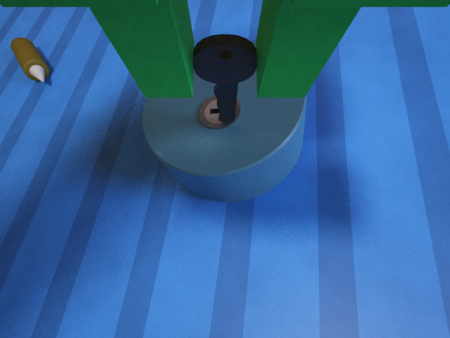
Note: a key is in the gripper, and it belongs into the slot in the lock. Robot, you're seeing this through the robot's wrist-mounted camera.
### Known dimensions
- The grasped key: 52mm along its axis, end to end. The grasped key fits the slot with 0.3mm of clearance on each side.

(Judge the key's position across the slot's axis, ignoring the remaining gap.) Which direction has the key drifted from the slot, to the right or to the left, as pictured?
It has drifted to the right.
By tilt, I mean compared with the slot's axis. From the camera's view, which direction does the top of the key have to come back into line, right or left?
Left
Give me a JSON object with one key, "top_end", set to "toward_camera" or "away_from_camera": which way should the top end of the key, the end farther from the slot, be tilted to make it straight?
{"top_end": "away_from_camera"}
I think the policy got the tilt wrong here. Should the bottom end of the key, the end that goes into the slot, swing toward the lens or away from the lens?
toward
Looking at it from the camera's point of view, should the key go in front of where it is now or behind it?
behind
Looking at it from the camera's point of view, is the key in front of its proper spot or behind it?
front
